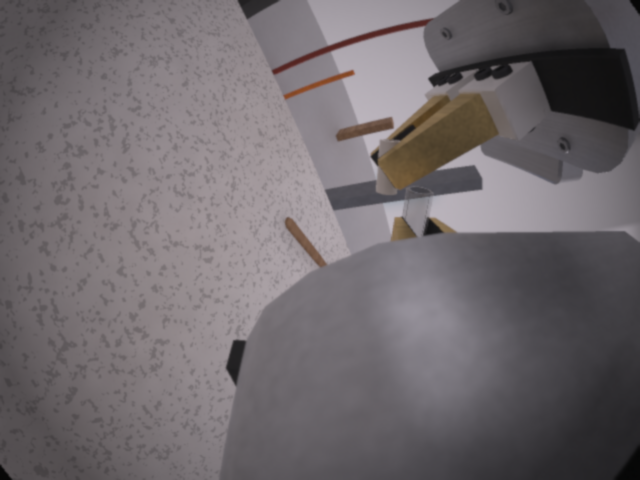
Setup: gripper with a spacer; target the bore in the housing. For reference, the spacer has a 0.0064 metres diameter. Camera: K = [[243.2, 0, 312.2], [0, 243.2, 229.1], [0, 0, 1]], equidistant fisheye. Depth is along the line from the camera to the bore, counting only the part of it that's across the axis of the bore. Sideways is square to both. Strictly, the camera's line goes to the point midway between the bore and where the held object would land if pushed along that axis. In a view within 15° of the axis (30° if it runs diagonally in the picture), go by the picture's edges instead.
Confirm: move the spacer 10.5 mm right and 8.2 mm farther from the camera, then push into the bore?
Yes. It's already straight, so go ahead.
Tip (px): (386, 191)
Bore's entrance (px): (420, 190)
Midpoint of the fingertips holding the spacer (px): (382, 171)
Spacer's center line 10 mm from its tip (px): (389, 158)
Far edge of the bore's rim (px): (419, 187)
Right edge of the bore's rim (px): (430, 191)
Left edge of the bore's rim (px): (410, 188)
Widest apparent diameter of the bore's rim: 21 px
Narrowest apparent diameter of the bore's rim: 6 px
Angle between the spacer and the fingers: 49°
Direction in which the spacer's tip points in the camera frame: [0.00, 0.89, 0.45]
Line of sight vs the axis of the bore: 75°

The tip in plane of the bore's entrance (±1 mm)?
Yes
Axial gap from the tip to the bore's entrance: 0.2 mm
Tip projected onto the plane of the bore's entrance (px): (386, 192)
